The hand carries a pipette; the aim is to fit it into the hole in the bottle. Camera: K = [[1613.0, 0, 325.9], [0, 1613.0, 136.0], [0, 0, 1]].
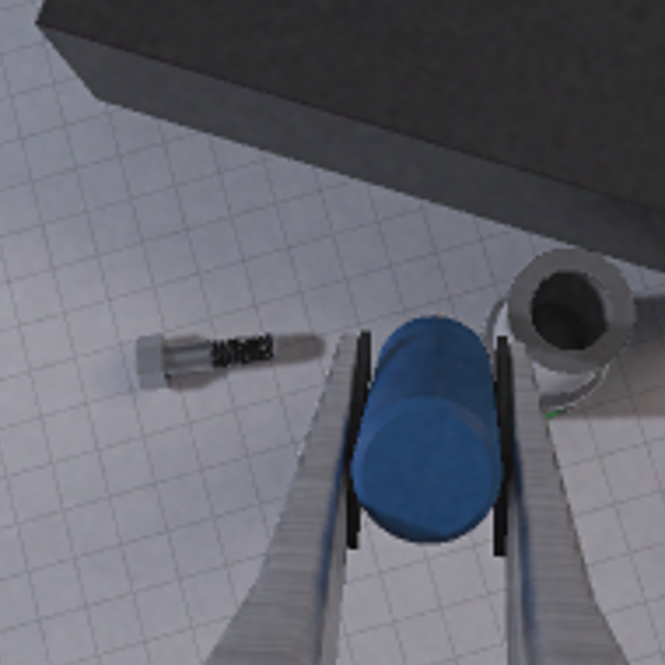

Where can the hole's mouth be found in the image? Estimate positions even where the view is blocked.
[570, 310]

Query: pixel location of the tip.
[438, 317]

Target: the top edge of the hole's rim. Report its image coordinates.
[569, 270]

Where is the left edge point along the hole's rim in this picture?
[530, 310]

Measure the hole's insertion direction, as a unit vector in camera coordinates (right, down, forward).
[0.06, 0.22, 0.97]

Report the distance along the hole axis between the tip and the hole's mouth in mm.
Hard to tell from nearly end-on: probably 0 to 18 mm. A look from the side would settle it.

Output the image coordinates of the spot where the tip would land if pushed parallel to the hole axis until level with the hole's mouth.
[438, 317]

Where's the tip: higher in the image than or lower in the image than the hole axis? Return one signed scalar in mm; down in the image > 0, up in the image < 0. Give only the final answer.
1

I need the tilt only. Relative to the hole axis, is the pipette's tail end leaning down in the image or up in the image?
down

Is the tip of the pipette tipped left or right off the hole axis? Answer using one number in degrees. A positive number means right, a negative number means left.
1.3
